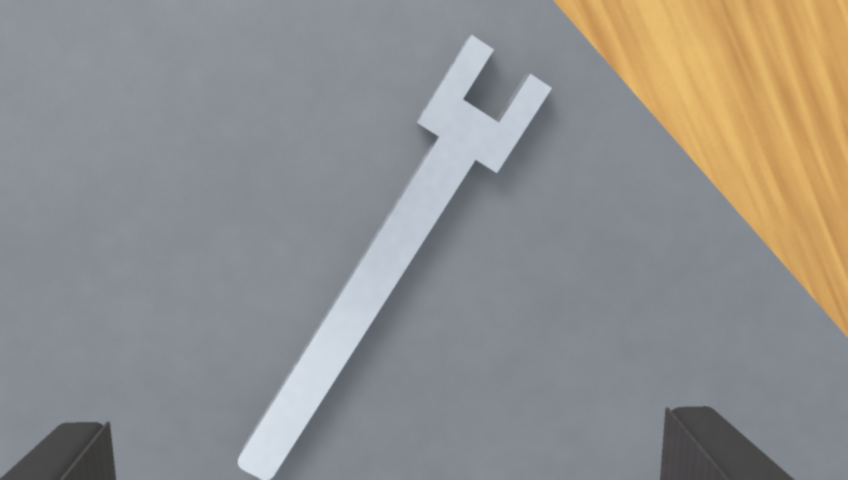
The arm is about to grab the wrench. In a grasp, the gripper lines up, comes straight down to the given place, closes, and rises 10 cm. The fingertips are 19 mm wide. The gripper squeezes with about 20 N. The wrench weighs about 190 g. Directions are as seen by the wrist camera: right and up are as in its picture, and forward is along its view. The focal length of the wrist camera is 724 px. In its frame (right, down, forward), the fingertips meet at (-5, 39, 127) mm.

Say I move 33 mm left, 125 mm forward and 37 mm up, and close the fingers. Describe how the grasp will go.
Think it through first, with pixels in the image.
Open fingertips: (173, 249) and (450, 245)
Their height above the table: 5 mm
Way in: clear.
The fingers overlap it by 3 mm from their tips.
Width at the pads: 22 mm
Once gripped, the pads press on it head-on.
Weight: about 190 g
Center of mass: (386, 257), 5 mm horizontally from the middle of where it's gripped
The pads can hold that.
Answer: It's held firmly, and lifts cleanly.

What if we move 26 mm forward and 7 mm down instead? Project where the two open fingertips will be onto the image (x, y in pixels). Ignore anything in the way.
(168, 465) and (621, 452)

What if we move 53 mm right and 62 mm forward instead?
(424, 395) and (786, 386)

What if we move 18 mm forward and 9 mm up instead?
(155, 397) and (631, 385)
